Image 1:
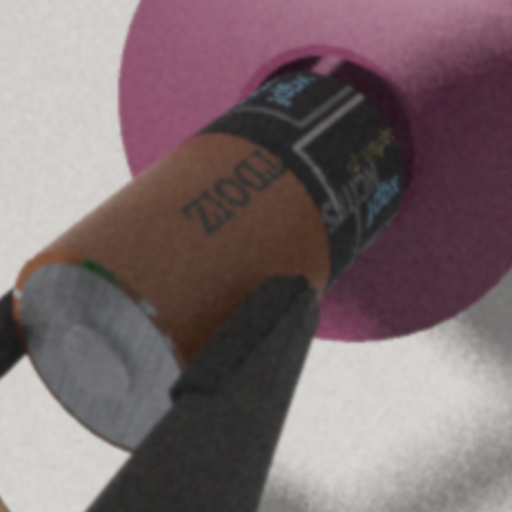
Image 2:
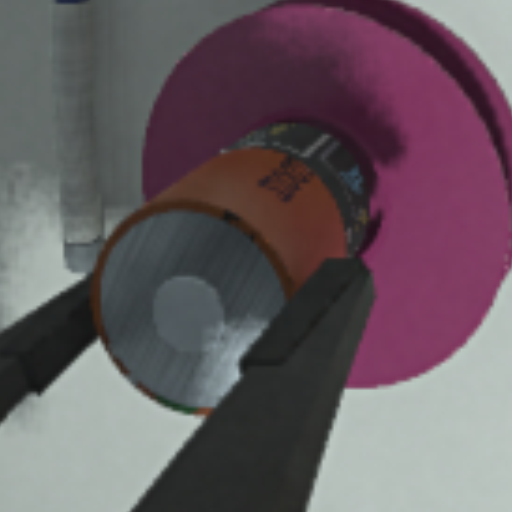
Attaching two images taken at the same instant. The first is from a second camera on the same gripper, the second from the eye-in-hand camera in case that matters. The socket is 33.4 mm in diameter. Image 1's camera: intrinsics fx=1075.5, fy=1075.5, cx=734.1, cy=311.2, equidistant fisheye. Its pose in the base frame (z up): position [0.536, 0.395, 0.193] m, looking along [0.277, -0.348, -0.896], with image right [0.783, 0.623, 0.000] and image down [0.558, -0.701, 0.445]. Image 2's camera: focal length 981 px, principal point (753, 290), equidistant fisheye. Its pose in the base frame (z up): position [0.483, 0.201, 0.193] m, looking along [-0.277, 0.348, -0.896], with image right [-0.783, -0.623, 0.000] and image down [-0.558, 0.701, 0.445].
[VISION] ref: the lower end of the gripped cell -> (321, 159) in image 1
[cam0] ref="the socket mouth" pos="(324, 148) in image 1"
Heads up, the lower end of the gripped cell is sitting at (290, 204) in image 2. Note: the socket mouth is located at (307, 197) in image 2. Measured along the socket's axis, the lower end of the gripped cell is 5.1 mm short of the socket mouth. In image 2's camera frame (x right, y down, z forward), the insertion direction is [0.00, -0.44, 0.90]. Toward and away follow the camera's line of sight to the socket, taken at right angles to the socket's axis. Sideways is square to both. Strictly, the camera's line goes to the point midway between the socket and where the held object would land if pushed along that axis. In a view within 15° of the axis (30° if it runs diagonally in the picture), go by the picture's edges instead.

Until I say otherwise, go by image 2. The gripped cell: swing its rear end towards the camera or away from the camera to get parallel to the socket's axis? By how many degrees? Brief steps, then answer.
If it were straight, the gripped cell would be seen about 34° from end-on
It's seen about 20° from end-on
Its rear end leans 34 - 20 = 14° towards the camera, so its tip points away from the camera
So: away, 14 degrees
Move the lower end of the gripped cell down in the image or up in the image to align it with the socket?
down
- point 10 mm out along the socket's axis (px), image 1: (304, 166)
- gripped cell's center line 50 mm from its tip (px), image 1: (146, 316)
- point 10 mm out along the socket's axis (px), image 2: (287, 215)
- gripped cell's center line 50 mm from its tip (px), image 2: (213, 287)
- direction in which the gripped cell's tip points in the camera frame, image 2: [-0.20, -0.33, 0.92]
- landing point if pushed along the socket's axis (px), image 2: (301, 194)
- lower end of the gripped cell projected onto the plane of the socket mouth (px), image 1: (331, 150)
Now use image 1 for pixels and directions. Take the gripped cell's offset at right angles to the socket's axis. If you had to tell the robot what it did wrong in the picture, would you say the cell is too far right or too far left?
I'd say it's too far right.
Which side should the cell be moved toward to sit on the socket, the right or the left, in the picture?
left
